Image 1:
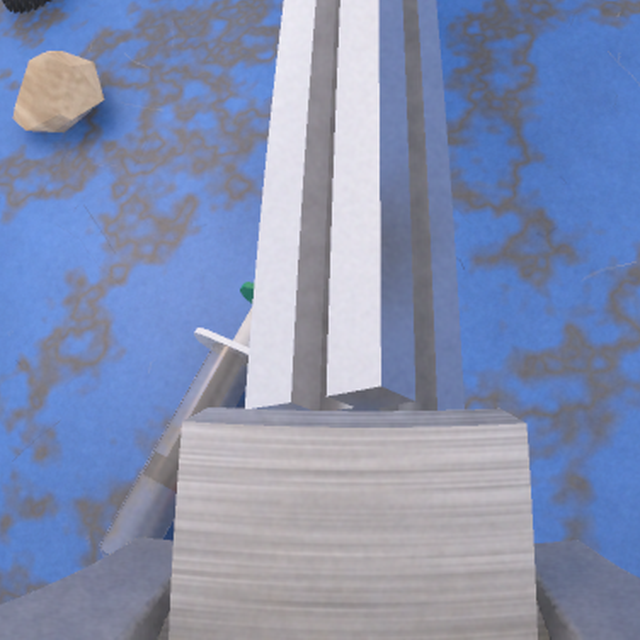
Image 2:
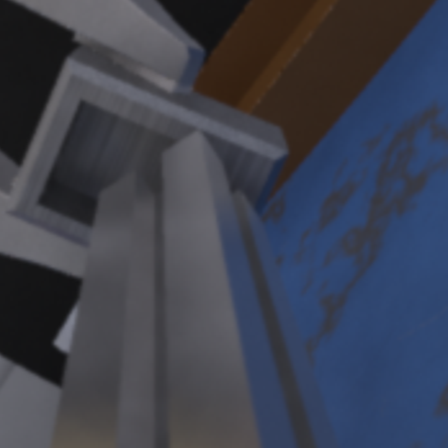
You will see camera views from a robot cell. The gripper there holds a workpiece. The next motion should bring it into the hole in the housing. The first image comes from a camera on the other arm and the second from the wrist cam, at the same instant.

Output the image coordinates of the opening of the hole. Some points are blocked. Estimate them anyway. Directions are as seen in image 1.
(360, 437)

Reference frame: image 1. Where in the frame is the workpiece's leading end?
(357, 418)

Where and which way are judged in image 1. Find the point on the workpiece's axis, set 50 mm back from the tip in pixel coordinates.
(360, 107)

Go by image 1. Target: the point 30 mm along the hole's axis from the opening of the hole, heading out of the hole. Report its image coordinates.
(362, 196)

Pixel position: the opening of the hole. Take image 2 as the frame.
(112, 175)

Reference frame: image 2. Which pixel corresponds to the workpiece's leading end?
(181, 208)

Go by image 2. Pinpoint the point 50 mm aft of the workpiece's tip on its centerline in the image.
(190, 310)

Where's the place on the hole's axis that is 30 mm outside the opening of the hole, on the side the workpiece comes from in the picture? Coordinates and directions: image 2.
(95, 218)

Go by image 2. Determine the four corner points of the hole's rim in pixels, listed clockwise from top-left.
(80, 98), (190, 145), (144, 250), (36, 204)

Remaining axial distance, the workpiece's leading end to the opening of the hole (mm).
5 mm

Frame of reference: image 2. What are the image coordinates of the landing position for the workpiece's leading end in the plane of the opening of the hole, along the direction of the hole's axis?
(182, 201)

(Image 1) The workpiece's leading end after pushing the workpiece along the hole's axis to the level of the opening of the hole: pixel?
(357, 456)

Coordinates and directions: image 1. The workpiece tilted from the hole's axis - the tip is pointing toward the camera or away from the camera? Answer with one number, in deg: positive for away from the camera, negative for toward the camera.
-3

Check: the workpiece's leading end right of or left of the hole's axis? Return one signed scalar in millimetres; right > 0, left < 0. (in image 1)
0

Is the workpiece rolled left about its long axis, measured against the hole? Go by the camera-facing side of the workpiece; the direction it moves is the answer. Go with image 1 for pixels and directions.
yes

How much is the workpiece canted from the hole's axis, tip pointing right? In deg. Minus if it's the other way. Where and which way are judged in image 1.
0

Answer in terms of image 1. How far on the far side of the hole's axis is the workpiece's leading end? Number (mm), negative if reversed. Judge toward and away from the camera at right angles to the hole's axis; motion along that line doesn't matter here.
+13

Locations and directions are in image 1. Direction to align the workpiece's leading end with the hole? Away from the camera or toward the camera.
toward

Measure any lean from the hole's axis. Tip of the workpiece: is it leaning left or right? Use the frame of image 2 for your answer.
Left.

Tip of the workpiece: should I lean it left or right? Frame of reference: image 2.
Right.
